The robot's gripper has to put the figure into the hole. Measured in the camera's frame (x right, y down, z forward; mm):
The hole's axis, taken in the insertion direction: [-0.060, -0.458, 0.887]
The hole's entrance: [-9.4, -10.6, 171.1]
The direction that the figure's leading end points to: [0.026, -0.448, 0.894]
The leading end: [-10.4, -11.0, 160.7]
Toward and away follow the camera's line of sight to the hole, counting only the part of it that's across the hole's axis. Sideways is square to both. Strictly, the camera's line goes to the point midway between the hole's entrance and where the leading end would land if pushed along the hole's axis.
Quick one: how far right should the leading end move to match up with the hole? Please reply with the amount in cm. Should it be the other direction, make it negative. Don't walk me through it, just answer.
0.16

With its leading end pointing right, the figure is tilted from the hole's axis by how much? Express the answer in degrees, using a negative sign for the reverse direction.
5

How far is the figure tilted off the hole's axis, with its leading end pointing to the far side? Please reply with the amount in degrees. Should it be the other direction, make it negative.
1

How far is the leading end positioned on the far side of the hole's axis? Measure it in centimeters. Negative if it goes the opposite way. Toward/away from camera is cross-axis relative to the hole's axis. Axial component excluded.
-0.52
